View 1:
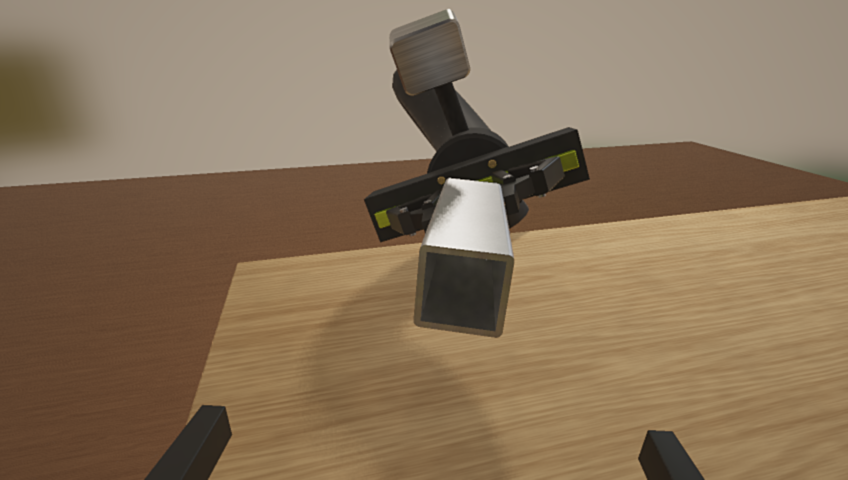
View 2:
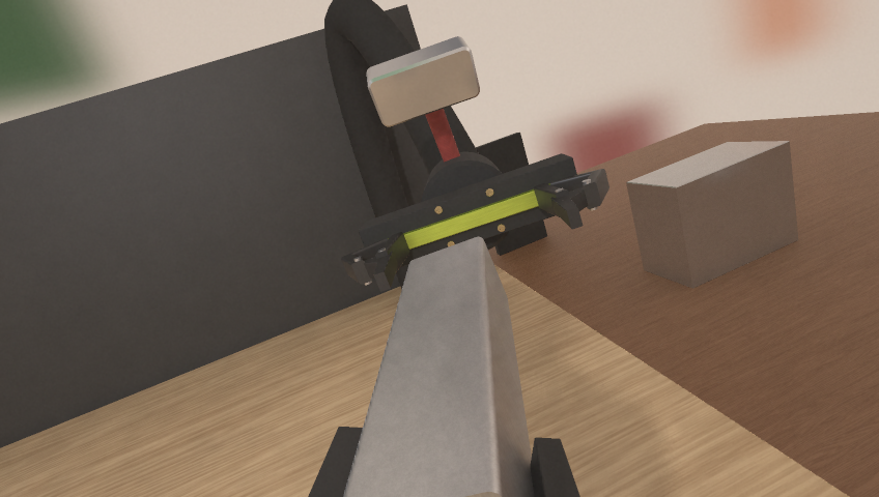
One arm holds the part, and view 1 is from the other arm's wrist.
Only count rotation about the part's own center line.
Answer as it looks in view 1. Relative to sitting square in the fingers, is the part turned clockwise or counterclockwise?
Clockwise
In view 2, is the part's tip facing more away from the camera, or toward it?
Away
